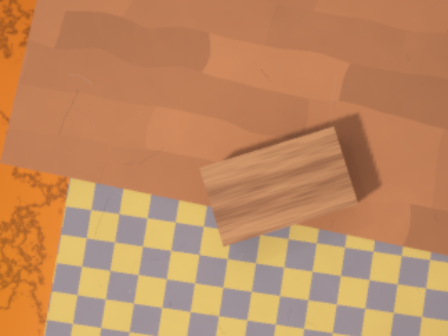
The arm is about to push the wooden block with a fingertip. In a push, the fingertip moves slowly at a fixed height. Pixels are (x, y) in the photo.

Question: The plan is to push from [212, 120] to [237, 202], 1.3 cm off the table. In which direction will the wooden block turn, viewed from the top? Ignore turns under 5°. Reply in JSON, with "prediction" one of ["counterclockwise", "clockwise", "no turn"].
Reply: {"prediction": "counterclockwise"}
